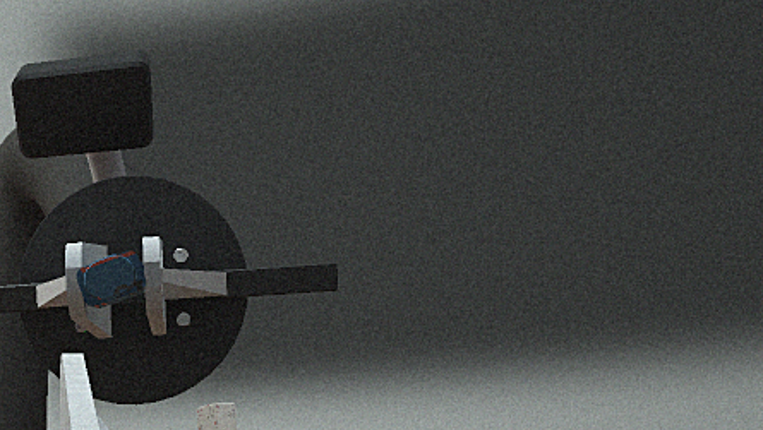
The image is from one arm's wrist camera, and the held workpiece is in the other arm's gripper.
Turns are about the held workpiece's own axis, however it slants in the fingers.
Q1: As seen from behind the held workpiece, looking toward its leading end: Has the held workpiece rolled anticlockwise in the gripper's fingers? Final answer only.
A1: No
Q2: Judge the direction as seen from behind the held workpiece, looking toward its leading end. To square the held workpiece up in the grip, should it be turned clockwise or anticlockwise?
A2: Anticlockwise
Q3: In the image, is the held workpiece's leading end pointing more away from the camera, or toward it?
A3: Toward
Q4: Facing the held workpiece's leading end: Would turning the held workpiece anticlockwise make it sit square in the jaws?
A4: No
